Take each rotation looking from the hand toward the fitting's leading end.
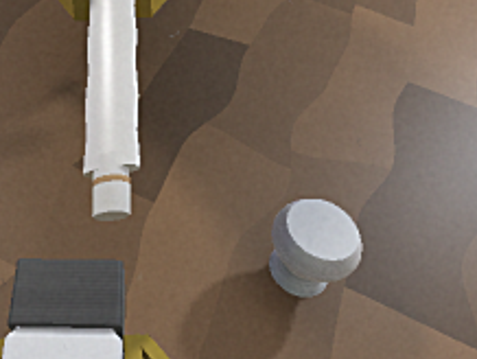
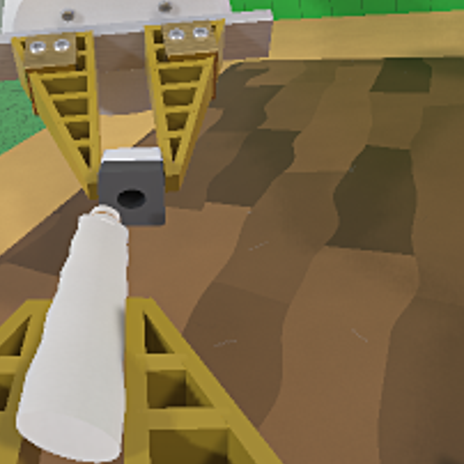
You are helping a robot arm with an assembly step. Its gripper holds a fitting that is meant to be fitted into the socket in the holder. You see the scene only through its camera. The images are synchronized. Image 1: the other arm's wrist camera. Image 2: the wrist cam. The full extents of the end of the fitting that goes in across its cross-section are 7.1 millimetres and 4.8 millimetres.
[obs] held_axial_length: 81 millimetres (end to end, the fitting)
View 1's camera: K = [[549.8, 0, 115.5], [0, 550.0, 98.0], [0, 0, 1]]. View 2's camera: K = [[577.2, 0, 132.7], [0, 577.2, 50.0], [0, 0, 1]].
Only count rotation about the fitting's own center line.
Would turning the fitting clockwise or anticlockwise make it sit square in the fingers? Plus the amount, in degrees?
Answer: Anticlockwise, 18°

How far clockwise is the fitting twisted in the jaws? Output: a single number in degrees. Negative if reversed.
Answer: 18
